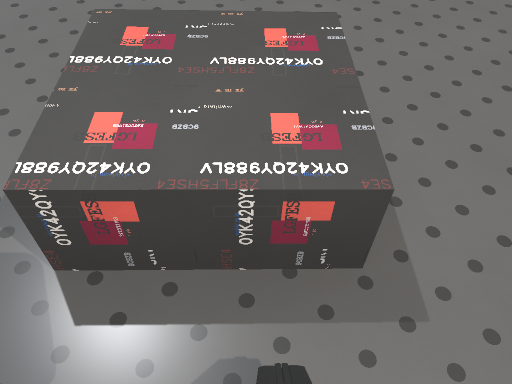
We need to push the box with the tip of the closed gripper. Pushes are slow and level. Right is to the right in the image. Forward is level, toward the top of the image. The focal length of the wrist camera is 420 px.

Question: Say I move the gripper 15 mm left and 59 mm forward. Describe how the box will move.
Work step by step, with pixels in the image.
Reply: The push goes from [280, 376] to [231, 203].
In the image, it goes mostly up.
The center of mass is at [213, 124]. Projected to the push's height, it's at [214, 138].
The push's line passes through the center of mass.
Pushing up, through the center of mass, slides it with almost no turn.
Answer: It slides along with almost no turn.
